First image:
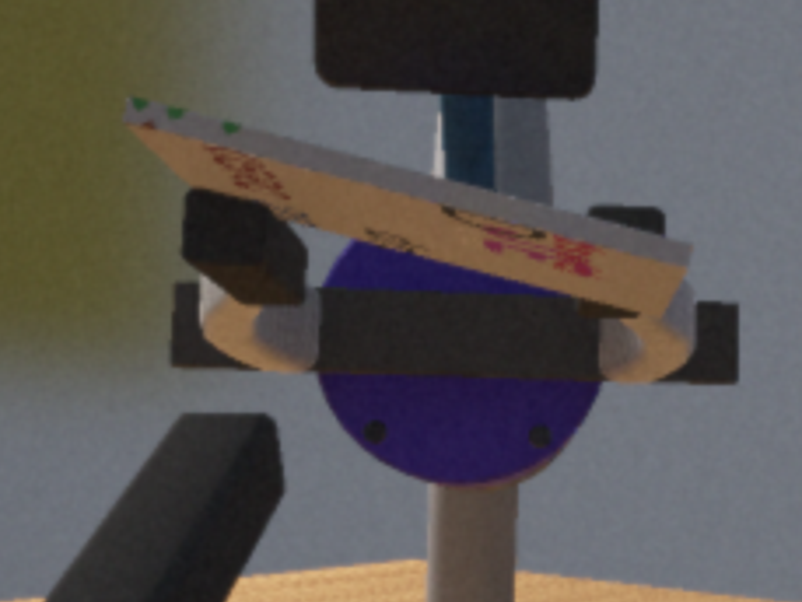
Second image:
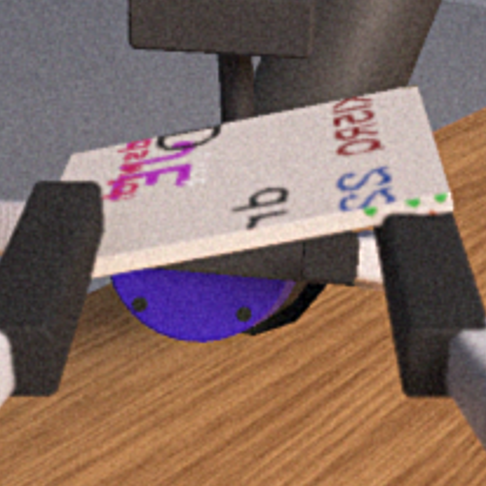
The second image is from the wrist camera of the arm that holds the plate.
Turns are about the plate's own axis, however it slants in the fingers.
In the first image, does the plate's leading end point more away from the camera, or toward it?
Toward

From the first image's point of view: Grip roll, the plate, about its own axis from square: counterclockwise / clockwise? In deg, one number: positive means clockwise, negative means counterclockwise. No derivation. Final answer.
+13

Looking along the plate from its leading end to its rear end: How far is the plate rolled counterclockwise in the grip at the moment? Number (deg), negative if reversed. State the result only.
-13
